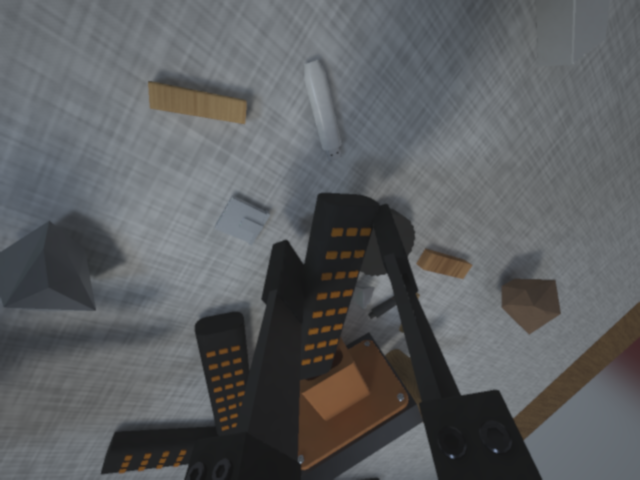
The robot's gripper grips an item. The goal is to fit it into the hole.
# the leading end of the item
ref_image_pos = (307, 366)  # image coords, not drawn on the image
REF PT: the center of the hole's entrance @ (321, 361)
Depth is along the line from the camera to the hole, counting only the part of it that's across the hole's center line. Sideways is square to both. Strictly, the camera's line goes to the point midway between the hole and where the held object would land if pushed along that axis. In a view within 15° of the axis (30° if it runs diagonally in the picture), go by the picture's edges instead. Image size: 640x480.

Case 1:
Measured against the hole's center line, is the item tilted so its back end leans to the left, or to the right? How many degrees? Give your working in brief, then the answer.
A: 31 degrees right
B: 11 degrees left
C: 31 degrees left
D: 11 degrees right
Leading end at (307, 366)
50 mm back along its center line: (322, 306)
If it were straight, that would be at (273, 320)
The difference has a component of 48.3 px to the right
At about 1.86 px/mm, that's 48.3 / 1.86 = 26.0 mm
Its back end leans asin(26.0 / 50) = 31° that way, so its leading end points to the left
=> A
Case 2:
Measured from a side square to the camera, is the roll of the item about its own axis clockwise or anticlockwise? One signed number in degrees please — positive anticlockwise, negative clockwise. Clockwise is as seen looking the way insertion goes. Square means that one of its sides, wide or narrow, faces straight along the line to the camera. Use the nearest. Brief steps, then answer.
Across its leading end, its midline runs from (286, 371) to (328, 361)
Square to the camera, that would run from (285, 360) to (330, 372)
So it's rolled about 33° anticlockwise
=> 33
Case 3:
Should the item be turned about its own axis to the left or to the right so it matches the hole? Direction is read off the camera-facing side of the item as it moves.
Left
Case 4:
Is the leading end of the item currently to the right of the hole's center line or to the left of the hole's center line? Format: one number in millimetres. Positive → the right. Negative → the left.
-8.8
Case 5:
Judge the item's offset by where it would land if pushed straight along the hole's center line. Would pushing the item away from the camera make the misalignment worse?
No
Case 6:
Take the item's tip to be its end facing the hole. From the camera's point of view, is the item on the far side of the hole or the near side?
The near side
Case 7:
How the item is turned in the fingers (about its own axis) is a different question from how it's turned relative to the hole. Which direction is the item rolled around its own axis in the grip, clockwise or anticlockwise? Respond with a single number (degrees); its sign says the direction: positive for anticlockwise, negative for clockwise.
29
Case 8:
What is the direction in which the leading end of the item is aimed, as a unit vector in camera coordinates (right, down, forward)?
[-0.19, 0.88, 0.44]
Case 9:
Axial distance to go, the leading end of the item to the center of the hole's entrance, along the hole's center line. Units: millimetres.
10.5 mm
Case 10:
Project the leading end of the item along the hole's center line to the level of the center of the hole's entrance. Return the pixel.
(313, 374)
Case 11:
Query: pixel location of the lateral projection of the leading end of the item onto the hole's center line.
(316, 353)
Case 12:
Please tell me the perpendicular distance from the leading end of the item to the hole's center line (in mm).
9.5
